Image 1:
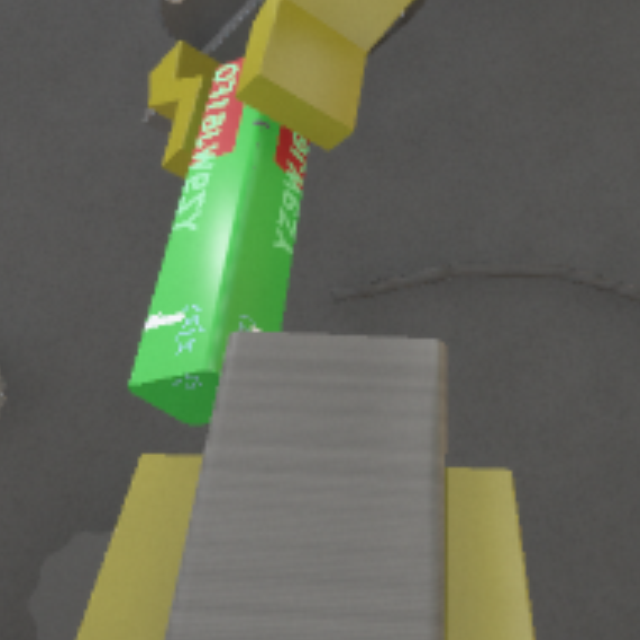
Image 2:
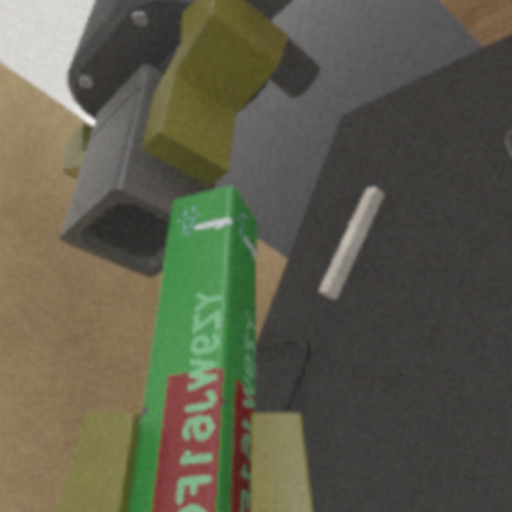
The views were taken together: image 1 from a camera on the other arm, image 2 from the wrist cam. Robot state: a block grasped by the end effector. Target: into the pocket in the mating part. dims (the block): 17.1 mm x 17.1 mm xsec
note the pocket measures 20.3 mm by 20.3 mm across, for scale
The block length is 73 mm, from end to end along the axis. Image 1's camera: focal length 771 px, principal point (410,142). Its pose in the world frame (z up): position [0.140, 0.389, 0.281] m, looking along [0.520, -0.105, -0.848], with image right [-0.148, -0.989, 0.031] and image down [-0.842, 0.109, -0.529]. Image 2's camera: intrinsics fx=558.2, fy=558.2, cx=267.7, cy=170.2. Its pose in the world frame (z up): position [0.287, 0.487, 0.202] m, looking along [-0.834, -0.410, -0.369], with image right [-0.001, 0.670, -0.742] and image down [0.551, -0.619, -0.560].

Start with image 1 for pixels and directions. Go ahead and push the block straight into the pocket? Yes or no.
No. Roll the block 26.6° counterclockwise, as seen from its tail end. Shift the block 21.3 mm right and 13.3 mm towards the camera. Then guide it straight in.
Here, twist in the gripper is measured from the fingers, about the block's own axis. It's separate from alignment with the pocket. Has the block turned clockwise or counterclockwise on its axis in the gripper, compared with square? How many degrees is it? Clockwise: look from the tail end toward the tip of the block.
counterclockwise, 22.4°
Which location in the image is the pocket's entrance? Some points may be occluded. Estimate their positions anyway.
(341,383)
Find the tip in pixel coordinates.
(199,399)
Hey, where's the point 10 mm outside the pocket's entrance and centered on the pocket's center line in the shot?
(347,323)
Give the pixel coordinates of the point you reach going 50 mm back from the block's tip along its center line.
(250,160)
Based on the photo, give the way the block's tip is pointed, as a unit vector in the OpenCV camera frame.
[-0.03, 0.75, -0.66]
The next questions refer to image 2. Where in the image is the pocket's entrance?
(135,237)
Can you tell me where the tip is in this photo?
(215,213)
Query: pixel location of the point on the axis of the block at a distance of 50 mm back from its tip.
(199,416)
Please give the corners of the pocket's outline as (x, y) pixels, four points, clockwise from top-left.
(82,238), (122,204), (188,236), (146,266)
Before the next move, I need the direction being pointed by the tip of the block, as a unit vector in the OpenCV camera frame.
[0.00, -0.74, 0.68]
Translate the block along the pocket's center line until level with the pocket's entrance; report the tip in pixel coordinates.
(215,212)
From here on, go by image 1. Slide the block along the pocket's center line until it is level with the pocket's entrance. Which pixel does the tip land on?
(199,401)
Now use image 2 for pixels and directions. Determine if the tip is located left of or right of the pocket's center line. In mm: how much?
right, 19.8 mm
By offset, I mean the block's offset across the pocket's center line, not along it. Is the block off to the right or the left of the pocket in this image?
The right
